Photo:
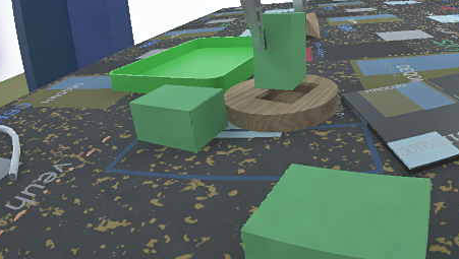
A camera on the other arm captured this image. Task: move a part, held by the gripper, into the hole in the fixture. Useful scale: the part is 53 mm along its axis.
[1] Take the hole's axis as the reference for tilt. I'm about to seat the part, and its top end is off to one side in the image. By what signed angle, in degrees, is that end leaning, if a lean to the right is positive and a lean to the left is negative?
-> 4°

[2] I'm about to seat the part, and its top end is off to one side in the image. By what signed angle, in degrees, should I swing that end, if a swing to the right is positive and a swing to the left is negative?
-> -4°

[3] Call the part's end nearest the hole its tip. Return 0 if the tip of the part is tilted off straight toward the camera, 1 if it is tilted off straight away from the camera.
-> 0

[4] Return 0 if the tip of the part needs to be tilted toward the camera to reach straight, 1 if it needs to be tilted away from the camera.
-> 1

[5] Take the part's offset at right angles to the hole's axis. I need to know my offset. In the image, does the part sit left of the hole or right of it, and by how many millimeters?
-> Left of it, 4.5 mm

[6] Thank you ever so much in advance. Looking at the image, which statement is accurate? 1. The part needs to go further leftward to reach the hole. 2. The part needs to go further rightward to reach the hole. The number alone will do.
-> 2

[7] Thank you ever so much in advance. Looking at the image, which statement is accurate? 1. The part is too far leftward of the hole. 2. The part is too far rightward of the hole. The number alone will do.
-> 1
